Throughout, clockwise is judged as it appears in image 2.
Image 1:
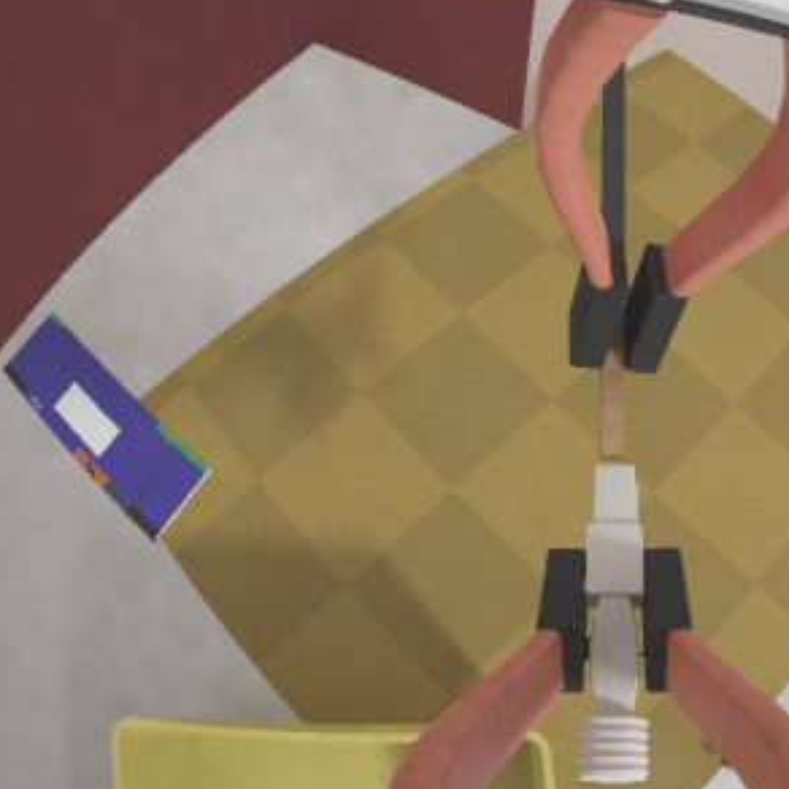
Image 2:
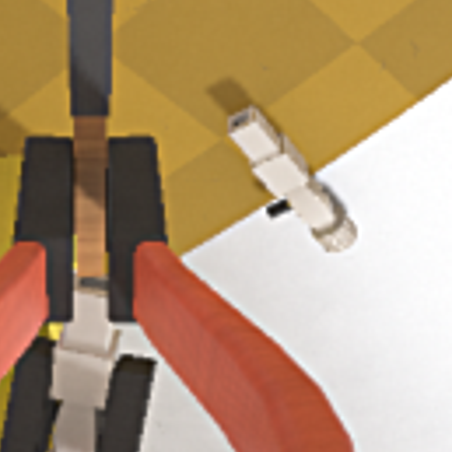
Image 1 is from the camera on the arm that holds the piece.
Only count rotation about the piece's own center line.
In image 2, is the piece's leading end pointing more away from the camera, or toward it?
Toward
